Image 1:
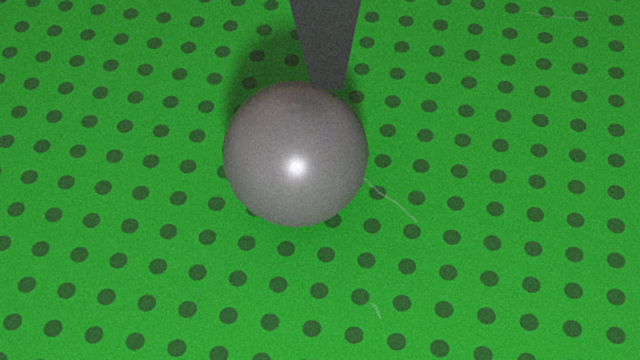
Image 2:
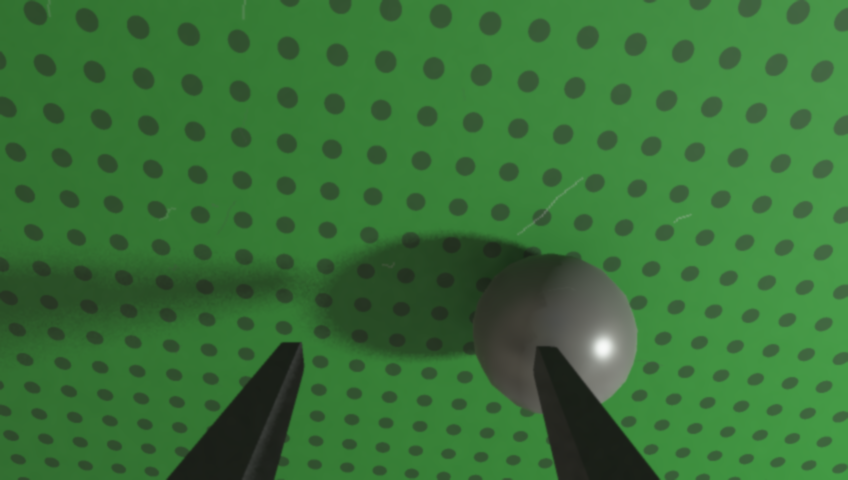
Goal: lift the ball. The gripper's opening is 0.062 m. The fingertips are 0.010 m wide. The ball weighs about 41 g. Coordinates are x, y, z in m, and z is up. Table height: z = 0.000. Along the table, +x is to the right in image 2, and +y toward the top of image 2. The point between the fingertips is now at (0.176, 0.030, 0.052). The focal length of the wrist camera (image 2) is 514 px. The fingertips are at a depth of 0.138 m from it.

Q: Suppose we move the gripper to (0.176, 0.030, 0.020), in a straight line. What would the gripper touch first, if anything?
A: The ball

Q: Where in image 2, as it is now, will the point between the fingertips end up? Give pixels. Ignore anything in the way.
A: (420, 293)

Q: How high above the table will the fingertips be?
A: 0.020 m

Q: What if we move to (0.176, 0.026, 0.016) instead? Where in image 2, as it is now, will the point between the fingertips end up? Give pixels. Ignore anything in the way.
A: (420, 294)

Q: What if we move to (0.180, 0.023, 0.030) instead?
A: (431, 329)

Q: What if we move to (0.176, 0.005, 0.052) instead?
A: (419, 424)

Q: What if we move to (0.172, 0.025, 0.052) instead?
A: (403, 370)

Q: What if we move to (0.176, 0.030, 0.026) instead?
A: (420, 303)

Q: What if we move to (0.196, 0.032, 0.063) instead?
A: (501, 379)
